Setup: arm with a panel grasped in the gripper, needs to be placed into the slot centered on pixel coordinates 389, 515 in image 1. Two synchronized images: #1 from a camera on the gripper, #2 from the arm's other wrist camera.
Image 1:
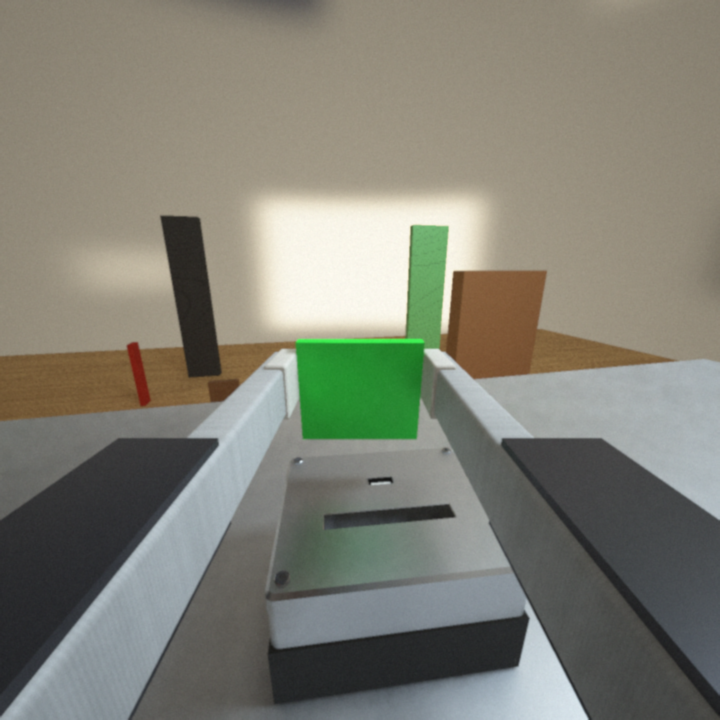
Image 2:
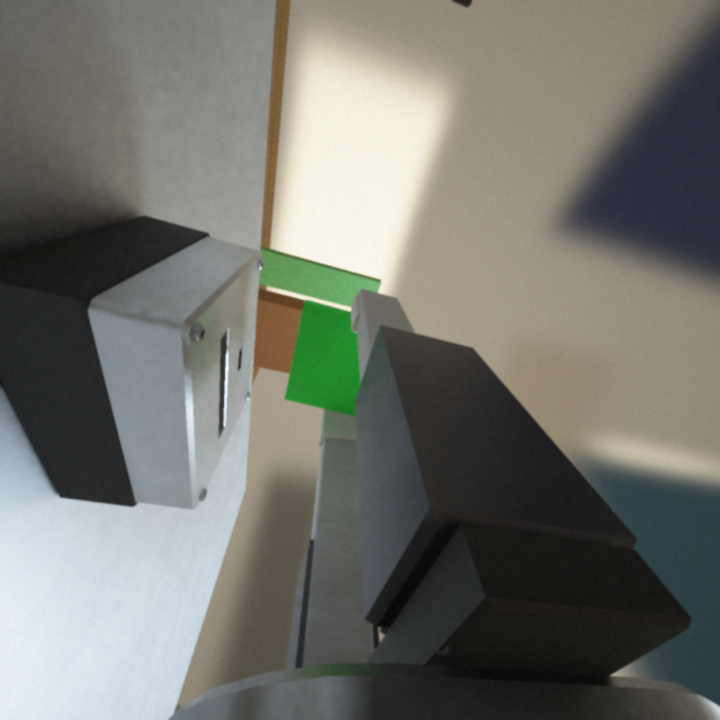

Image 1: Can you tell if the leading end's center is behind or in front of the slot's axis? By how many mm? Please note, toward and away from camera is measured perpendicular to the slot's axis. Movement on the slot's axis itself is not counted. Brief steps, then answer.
Image 1: leading end at (359, 436), slot at (389, 515)
Image 2: leading end at (294, 352), slot at (223, 389)
Let g be the gap along the axis, d the offset away from image 1's camera, and s the offset to the right in image 1
s ≈ -14.0 mm
In image 1 it looks 32.0 mm out along the axis: 0.72 g + 0.69 d + 0.05 s = 32.0
In image 2 it looks 26.4 mm out along the axis: 0.97 g + 0.19 d + 0.13 s = 26.4
Solving: g = 24.9 mm, d = 21.4 mm
Answer: 21.4 mm behind
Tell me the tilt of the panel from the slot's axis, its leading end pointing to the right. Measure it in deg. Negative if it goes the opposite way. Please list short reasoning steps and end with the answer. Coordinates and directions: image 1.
Leading end at (359, 436)
30 mm back along its center line: (359, 378)
If it were straight, that would be at (359, 376)
The difference has a component of 0.4 px to the right
At about 2.26 px/mm, that's 0.4 / 2.26 = 0.2 mm
Its back end leans asin(0.2 / 30) = 0° that way
Answer: 0
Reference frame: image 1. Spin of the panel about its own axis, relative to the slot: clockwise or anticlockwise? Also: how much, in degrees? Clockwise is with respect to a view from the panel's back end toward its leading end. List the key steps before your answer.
Across its leading end, its midline runs from (303, 436) to (415, 436)
Matched to the slot, that would run from (302, 440) to (414, 432)
So it's rolled about 7° clockwise
Answer: 7 degrees clockwise
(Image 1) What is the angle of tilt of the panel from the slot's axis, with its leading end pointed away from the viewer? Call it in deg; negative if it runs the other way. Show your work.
If it were straight, the panel would be seen about 59° from end-on
It's seen about 56° from end-on
Its back end leans 59 - 56 = 3° toward the viewer, so its leading end points away from the viewer
Answer: 3
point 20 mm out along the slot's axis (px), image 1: (391, 475)
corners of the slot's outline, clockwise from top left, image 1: (324, 514), (448, 503), (456, 516), (324, 529)
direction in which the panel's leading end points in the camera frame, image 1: [0.00, 0.94, 0.34]
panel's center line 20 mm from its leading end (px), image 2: (334, 362)
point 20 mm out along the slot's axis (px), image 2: (270, 398)
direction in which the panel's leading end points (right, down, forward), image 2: [-0.96, -0.25, -0.11]
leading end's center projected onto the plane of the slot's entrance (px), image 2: (242, 340)
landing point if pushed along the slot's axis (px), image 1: (359, 480)
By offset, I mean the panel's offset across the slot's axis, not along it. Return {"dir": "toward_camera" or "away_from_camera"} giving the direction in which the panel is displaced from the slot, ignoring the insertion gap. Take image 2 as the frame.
{"dir": "away_from_camera"}
